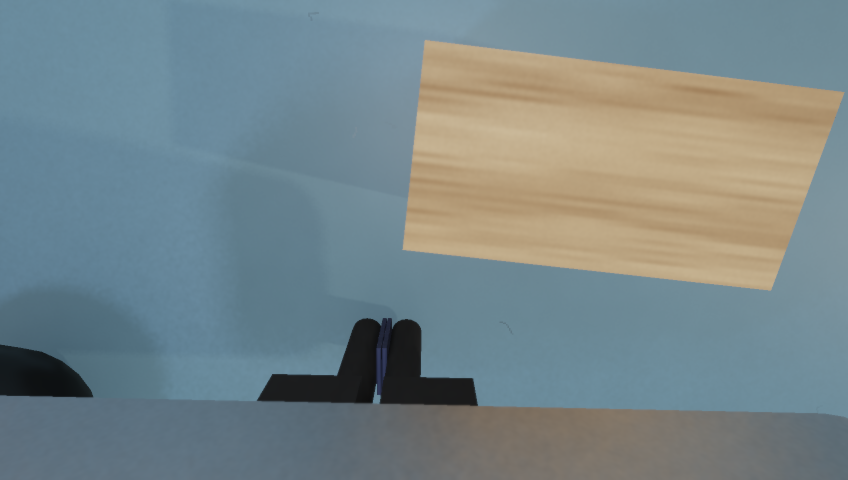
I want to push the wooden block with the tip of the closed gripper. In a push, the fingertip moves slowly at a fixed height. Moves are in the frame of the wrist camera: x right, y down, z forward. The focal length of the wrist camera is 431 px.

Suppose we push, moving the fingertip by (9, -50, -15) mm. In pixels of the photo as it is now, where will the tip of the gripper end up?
(418, 159)

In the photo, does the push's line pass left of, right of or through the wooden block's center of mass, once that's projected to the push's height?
Left of it

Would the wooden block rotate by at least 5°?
Yes
